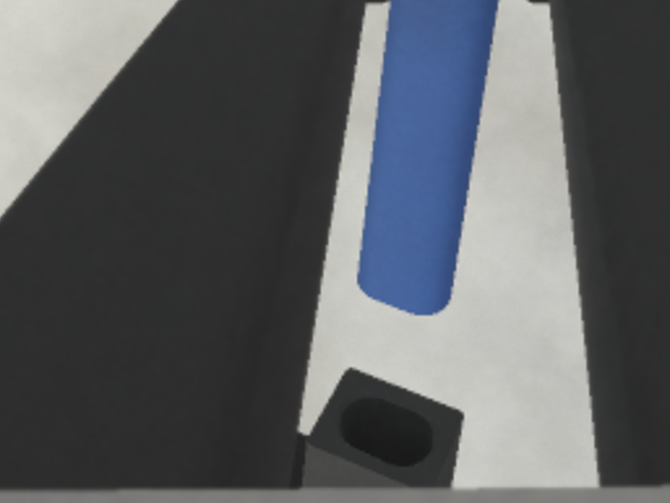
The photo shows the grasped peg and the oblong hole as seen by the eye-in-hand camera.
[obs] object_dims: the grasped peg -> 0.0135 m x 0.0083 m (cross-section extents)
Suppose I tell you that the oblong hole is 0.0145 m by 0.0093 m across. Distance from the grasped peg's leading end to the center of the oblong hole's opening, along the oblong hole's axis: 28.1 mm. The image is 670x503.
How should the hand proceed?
It's lined up and straight, so guide it straight in.

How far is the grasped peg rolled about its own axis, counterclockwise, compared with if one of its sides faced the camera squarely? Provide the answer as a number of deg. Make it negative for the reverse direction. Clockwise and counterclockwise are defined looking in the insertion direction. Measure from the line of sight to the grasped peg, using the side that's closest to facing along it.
-16.6

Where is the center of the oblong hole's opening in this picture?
[387, 427]

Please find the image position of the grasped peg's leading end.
[404, 285]

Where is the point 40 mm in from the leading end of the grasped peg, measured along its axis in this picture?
[437, 45]

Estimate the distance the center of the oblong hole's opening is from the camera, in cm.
19.7 cm

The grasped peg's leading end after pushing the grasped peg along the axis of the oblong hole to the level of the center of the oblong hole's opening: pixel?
[384, 428]

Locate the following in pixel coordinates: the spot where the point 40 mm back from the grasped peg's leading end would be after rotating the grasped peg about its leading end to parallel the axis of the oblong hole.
[437, 45]

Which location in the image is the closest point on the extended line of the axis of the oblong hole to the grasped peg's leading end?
[407, 284]
